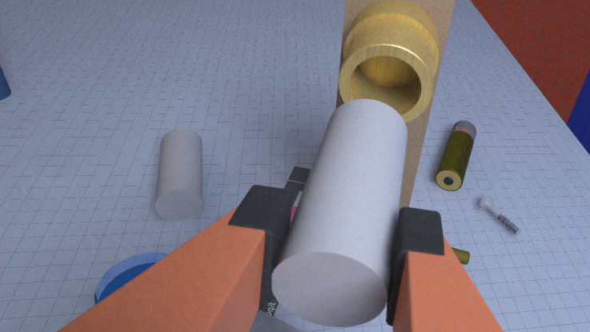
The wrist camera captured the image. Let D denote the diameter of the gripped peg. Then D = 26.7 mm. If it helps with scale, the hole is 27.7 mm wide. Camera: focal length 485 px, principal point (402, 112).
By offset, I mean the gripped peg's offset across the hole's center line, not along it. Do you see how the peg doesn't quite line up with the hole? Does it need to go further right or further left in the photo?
It needs to go further right.
